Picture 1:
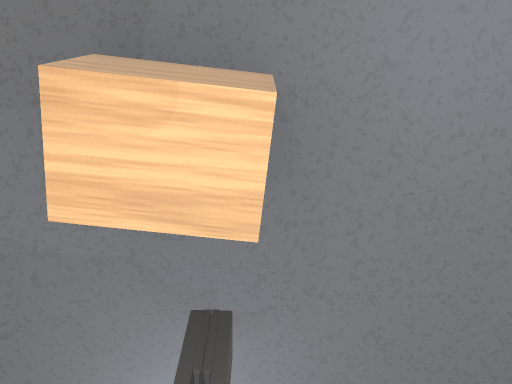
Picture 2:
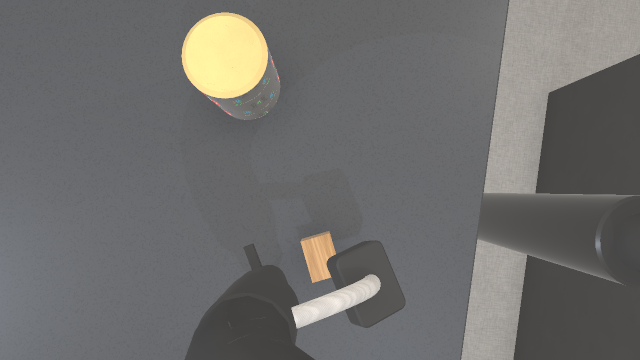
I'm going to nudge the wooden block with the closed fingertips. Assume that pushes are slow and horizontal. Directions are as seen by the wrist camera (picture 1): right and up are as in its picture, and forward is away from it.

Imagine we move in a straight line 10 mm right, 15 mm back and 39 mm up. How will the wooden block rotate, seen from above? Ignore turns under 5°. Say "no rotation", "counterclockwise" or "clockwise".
counterclockwise
